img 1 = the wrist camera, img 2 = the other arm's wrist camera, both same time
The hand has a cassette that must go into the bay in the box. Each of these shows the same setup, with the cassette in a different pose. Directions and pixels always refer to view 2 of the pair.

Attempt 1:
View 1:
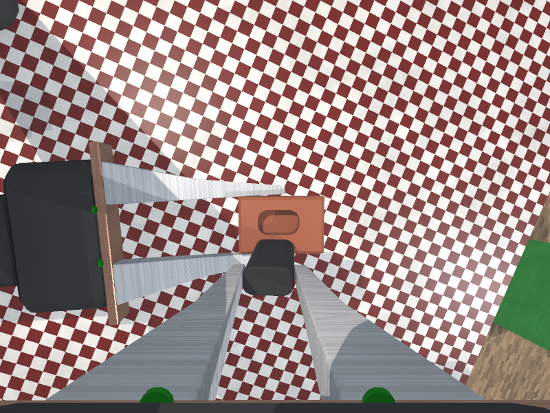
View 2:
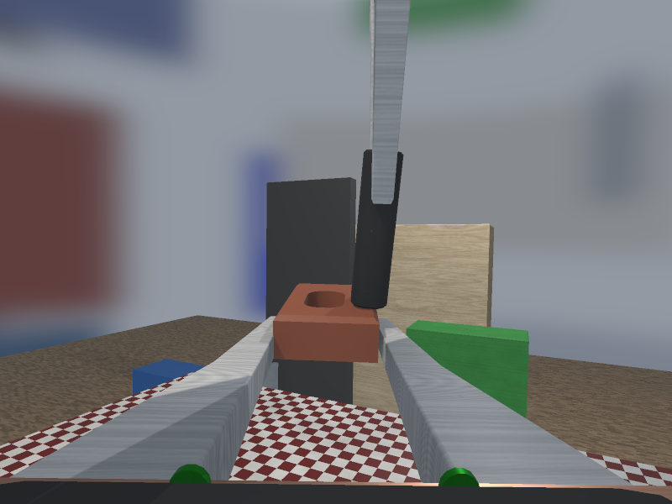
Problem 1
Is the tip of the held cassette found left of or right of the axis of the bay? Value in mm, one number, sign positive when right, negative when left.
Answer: 18
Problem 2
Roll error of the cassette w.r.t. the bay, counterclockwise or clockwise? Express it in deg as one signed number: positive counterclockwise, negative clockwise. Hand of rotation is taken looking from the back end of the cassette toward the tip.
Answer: -1
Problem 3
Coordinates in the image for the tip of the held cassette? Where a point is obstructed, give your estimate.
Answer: [368, 298]
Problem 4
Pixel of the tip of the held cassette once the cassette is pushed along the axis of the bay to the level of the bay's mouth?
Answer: [368, 301]
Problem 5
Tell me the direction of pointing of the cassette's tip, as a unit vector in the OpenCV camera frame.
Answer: [-0.08, 0.97, 0.23]

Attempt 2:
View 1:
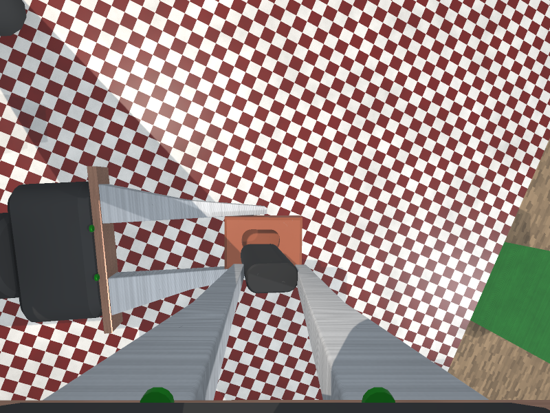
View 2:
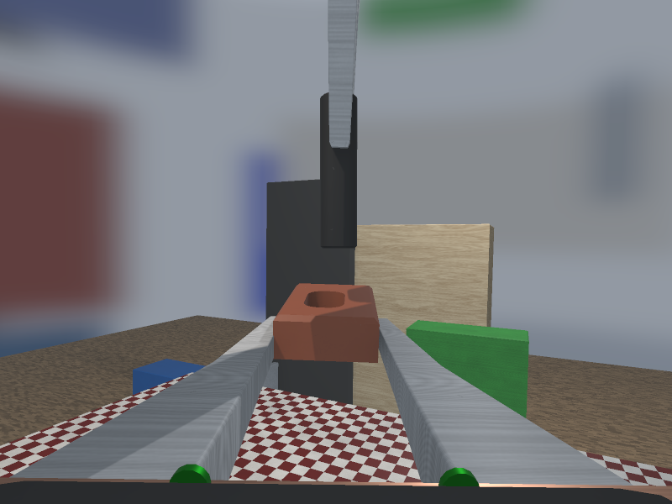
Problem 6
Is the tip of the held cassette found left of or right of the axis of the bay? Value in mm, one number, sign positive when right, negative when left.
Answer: 5
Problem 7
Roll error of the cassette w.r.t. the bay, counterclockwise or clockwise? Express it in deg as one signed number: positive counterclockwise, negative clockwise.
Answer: 0
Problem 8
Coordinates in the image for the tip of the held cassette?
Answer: [339, 248]
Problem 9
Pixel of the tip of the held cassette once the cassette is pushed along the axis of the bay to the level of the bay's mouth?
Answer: [338, 299]
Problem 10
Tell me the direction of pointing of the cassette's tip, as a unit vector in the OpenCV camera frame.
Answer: [0.00, 1.00, 0.04]
